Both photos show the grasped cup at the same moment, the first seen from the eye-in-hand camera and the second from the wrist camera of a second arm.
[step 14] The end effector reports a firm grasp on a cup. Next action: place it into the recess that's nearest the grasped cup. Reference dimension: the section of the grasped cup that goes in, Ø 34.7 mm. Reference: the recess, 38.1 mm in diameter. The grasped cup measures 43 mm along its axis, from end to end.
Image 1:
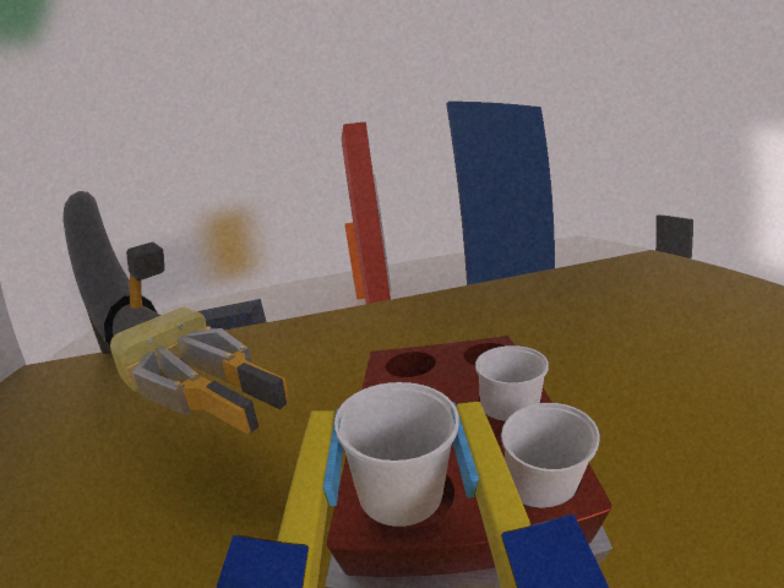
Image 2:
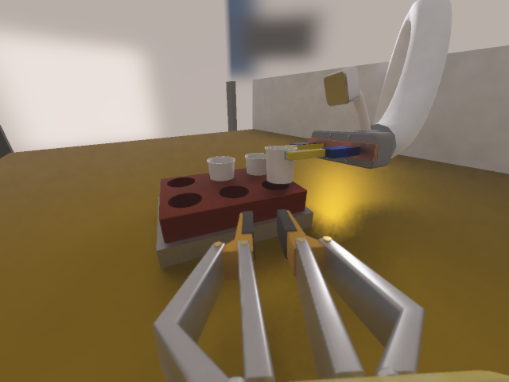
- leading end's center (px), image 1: (400, 492)
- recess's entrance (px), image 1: (411, 493)
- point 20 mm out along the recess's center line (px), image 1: (406, 464)
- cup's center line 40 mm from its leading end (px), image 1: (396, 424)
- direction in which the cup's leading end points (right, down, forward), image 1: [0.04, 0.95, 0.32]
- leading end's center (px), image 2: (279, 180)
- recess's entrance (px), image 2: (275, 184)
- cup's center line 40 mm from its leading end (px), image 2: (280, 150)
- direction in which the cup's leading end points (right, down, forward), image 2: [0.01, 0.95, 0.31]
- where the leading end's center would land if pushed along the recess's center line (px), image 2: (279, 185)
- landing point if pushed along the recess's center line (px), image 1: (402, 501)
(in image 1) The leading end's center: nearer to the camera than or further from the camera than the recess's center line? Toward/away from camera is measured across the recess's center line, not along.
nearer
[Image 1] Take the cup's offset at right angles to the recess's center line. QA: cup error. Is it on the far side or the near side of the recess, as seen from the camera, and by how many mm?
Near side, 3.9 mm
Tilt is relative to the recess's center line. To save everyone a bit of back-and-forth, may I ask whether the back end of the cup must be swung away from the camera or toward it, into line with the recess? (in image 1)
Away
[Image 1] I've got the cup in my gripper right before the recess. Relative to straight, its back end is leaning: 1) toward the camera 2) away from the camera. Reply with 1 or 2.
1
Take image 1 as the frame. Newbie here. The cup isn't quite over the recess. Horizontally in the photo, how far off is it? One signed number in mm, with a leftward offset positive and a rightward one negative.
+4.4 mm
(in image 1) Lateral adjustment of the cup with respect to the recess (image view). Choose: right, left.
Right
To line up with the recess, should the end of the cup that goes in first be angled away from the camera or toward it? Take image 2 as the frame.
away
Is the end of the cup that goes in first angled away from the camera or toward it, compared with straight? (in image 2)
toward
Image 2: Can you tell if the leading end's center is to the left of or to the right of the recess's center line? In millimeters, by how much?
right, 5.8 mm
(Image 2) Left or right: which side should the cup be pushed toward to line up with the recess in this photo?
left
